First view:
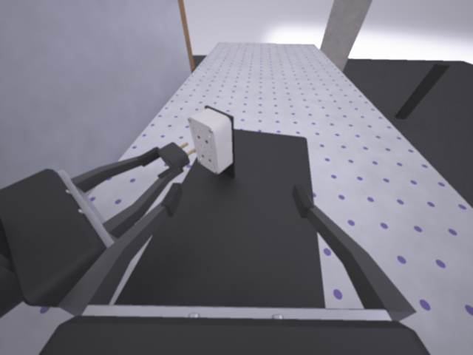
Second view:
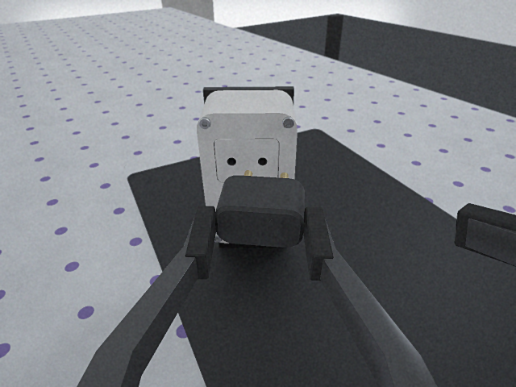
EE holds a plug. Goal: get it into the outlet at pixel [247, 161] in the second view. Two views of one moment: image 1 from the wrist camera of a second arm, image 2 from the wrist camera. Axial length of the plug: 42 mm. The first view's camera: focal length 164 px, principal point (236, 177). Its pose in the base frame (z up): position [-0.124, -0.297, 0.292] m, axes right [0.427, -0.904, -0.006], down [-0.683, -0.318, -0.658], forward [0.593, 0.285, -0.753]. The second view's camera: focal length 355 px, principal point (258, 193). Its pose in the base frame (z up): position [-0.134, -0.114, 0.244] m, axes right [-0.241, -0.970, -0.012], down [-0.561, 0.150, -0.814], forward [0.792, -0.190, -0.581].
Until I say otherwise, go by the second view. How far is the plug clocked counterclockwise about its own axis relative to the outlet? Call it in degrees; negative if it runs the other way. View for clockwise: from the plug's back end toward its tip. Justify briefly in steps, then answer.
Across its tip, its midline runs from (244, 172) to (288, 175)
Matched to the outlet, that would run from (244, 173) to (288, 175)
So it's rolled about 1° clockwise
=> -1
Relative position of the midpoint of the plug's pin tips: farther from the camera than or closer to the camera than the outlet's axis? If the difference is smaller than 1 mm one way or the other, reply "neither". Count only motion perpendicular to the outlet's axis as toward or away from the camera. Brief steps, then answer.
The second view: tip at (266, 174), outlet at (247, 161)
The first view: tip at (191, 146), outlet at (202, 139)
Let g be the gap along the axis, d the offset away from the second view's camera, and s the offset to the right in the second view
s ≈ 11.2 mm
In the second view it looks 5.8 mm out along the axis: 0.51 g + 0.86 d - 0.04 s = 5.8
In the first view it looks 19.0 mm out along the axis: 0.88 g + 0.33 d - 0.35 s = 19.0
Solving: g = 30.0 mm, d = -10.5 mm
=> Closer
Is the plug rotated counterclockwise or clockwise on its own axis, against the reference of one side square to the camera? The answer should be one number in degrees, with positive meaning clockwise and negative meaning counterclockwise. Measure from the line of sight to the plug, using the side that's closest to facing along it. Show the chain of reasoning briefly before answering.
Across its tip, its midline runs from (244, 172) to (288, 175)
Square to the camera, that would run from (244, 171) to (288, 177)
So it's rolled about 6° counterclockwise
=> -6
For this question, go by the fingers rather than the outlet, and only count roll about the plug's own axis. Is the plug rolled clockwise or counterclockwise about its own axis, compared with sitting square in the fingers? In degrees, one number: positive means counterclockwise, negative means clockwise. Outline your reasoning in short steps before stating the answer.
Across its tip, its midline runs from (244, 172) to (288, 175)
Square in the fingers, that would run from (244, 172) to (288, 175)
So it's rolled about 0°
=> 0
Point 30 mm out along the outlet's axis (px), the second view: (245, 189)
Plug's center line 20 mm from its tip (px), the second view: (263, 198)
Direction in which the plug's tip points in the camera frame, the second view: [0.10, -0.62, 0.77]
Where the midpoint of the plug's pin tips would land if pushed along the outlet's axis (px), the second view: (266, 147)
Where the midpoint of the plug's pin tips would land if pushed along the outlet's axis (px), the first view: (206, 136)
